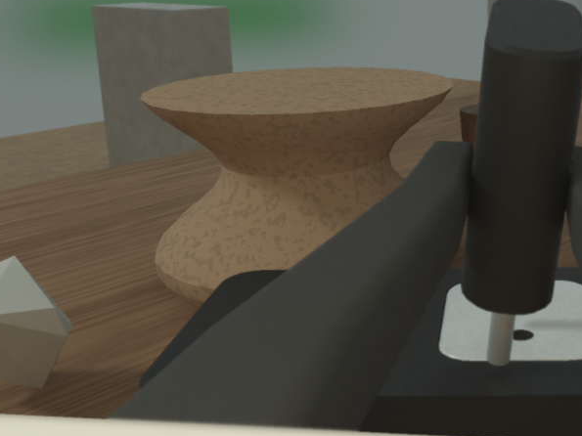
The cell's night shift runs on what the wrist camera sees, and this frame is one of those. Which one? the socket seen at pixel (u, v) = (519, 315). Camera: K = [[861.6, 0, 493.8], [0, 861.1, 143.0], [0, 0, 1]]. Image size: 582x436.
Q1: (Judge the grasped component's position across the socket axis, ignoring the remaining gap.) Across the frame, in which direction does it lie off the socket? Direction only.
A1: left

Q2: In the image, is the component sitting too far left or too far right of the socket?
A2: Left

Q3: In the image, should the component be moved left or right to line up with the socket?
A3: Right

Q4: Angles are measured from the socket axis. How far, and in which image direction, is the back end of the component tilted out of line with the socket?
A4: 6° to the right

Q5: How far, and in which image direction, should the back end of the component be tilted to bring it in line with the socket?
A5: 6° to the left

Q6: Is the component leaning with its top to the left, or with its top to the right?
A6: Top to the right

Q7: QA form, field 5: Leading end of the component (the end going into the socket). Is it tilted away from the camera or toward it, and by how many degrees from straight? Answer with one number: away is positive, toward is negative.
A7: 10°

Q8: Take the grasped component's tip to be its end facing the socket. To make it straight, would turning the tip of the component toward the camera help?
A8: Yes

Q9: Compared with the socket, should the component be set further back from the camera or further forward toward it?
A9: Further back

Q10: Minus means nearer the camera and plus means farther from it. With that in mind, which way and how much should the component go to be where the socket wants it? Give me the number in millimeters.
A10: +14.3 mm

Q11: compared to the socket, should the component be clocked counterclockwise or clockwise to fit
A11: counterclockwise

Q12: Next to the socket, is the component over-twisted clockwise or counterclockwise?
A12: clockwise

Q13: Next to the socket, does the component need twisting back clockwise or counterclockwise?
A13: counterclockwise
